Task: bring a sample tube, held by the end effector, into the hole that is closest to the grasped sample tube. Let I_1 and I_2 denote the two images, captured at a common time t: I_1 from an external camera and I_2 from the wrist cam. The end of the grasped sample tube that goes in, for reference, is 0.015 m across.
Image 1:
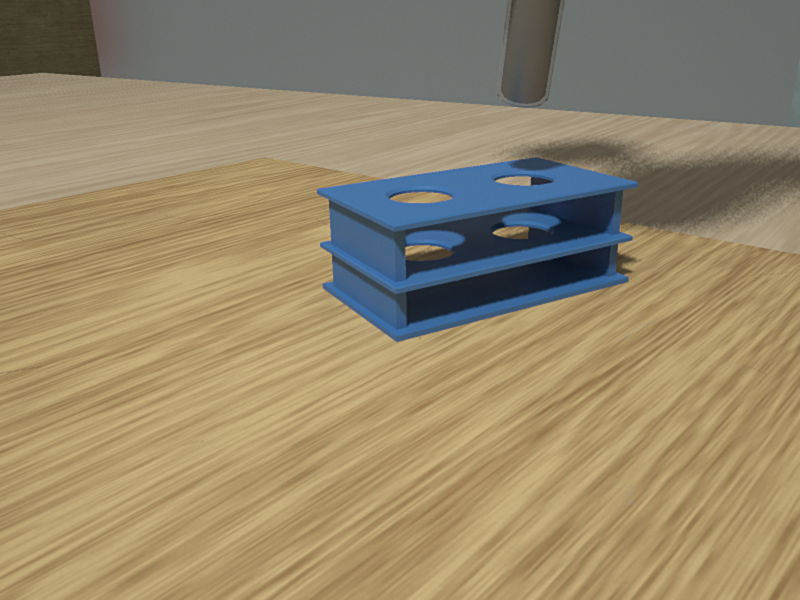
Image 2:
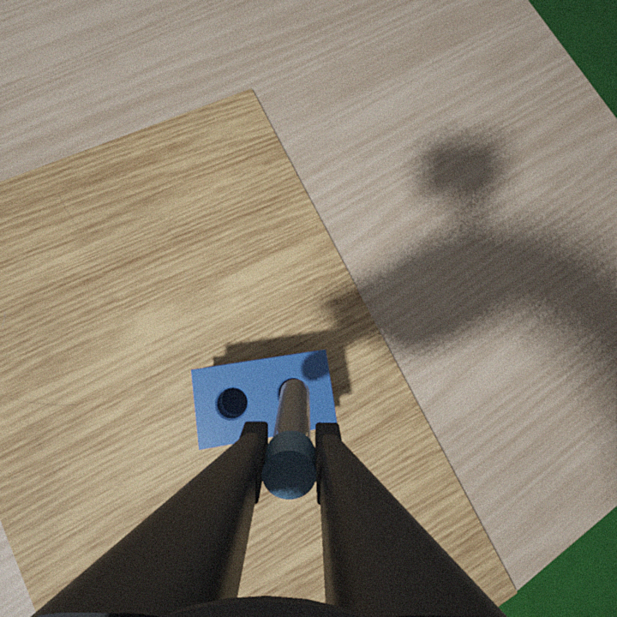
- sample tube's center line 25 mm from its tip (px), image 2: (293, 415)
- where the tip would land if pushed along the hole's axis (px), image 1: (519, 175)
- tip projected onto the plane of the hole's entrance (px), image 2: (293, 387)
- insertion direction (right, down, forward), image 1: [0.02, 0.93, 0.37]
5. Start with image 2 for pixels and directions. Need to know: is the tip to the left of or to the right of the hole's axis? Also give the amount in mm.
0 mm
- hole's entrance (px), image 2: (293, 393)
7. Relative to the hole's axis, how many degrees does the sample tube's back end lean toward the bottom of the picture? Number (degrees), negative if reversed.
18.5
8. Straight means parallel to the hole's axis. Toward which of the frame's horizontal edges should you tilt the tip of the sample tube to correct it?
Toward the bottom edge
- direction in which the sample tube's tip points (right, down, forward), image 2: [-0.01, -0.17, 0.98]
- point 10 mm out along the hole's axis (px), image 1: (525, 143)
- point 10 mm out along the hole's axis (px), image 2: (294, 395)
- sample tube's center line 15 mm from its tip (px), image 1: (529, 46)
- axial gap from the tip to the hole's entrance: 23 mm
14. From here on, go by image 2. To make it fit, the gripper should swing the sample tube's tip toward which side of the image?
Left
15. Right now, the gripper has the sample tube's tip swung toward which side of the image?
Right
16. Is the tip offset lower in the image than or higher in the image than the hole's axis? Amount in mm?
3 mm higher
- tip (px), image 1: (522, 97)
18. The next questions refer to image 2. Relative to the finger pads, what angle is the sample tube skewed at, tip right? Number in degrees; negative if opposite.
0.0
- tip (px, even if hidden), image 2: (295, 391)
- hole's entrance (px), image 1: (524, 177)
